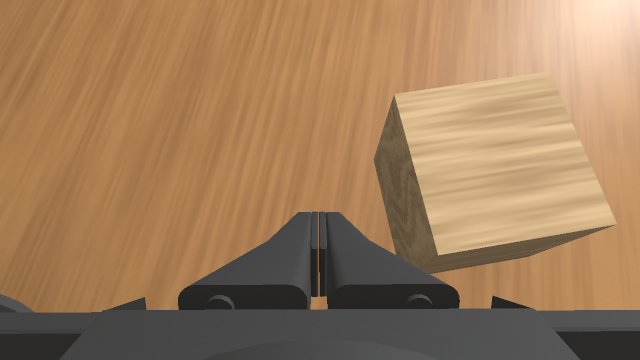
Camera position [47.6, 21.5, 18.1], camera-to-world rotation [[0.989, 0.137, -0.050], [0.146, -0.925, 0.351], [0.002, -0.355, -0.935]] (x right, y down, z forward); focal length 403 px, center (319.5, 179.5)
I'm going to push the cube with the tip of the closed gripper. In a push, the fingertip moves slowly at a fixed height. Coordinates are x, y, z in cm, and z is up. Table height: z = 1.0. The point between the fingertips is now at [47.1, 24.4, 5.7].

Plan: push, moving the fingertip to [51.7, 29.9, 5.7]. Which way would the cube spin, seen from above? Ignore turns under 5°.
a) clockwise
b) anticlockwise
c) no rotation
a
